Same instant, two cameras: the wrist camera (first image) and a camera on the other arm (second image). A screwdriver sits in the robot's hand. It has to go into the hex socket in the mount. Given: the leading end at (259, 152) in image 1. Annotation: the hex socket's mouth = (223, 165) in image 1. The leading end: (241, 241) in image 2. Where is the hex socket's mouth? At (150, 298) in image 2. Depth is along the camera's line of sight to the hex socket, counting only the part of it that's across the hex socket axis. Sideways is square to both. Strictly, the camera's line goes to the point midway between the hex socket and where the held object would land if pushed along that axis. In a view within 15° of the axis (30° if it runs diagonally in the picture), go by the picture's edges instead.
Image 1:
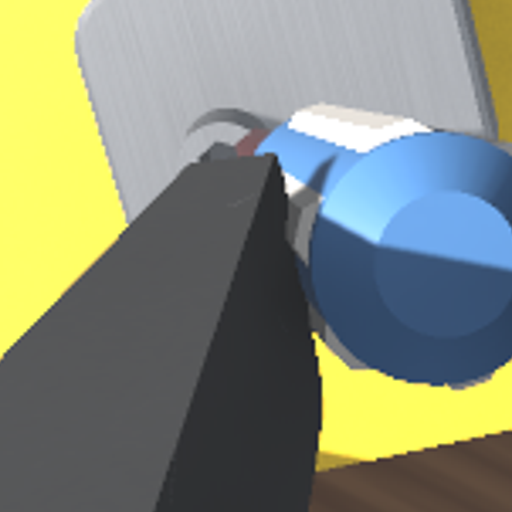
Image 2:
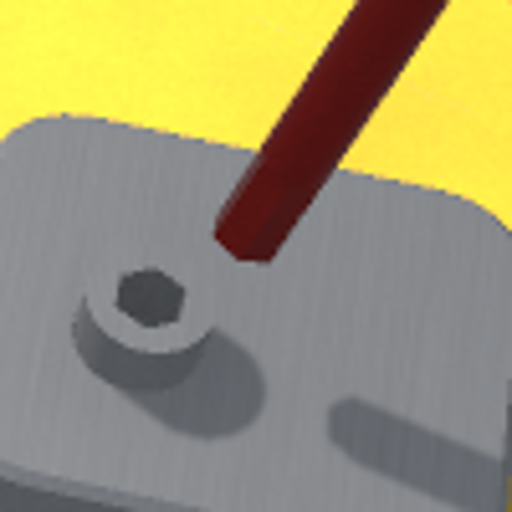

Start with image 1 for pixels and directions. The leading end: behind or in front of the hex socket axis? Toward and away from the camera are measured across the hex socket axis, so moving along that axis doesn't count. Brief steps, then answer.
Image 1: leading end at (259, 152), hex socket at (223, 165)
Image 2: leading end at (241, 241), hex socket at (150, 298)
Let g be the gap along the axis, d the offset away from image 1's camera, and s the offset to the right in image 1
s ≈ 3.6 mm
In image 1 it looks -3.0 mm out along the axis: 0.33 g + 0.94 d - 0.02 s = -3.0
In image 2 it looks 7.0 mm out along the axis: 0.59 g - 0.73 d - 0.35 s = 7.0
Solving: g = 7.1 mm, d = -5.6 mm
=> In front
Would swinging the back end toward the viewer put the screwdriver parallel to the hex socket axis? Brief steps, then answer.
Leading end at (259, 152)
50 mm back along its center line: (292, 171)
If it were straight, that would be at (207, 305)
The difference has a component of 144.8 px toward the viewer
At about 9.38 px/mm, that's 144.8 / 9.38 = 15.4 mm
Its back end leans asin(15.4 / 50) = 18° that way, so its leading end points away from the viewer
=> No
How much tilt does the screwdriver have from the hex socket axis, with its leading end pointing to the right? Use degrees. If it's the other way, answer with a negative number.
-4
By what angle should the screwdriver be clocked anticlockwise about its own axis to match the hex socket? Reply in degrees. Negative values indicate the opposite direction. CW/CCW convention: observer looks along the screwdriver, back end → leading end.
5
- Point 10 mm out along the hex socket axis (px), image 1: (213, 191)
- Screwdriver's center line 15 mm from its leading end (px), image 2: (323, 120)
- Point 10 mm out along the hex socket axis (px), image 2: (173, 231)
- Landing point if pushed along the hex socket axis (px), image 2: (224, 287)
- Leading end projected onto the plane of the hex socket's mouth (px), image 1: (265, 135)
